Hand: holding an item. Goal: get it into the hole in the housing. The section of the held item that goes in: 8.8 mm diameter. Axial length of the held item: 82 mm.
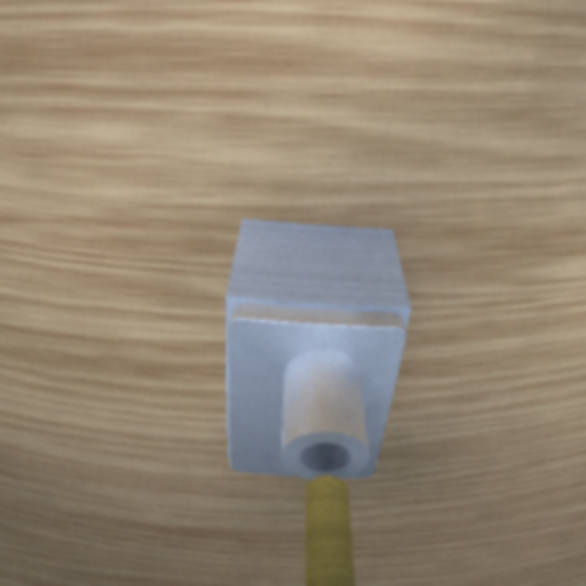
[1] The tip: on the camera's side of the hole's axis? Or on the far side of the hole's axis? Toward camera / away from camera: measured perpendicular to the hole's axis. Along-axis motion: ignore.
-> Camera's side

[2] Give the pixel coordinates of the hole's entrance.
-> (325, 457)

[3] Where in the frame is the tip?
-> (326, 482)

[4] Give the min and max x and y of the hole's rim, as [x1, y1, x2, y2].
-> [299, 442, 351, 471]

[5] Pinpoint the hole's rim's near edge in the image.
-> (324, 442)

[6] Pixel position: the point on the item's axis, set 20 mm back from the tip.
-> (329, 563)

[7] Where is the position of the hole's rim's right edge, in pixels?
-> (351, 456)

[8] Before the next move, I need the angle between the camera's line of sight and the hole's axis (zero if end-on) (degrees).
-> 53°

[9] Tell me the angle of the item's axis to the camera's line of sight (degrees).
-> 56°

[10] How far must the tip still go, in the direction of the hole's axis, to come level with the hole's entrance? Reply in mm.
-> 7.5 mm

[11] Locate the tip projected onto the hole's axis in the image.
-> (326, 484)

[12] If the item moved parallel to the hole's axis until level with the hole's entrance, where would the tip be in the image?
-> (325, 455)
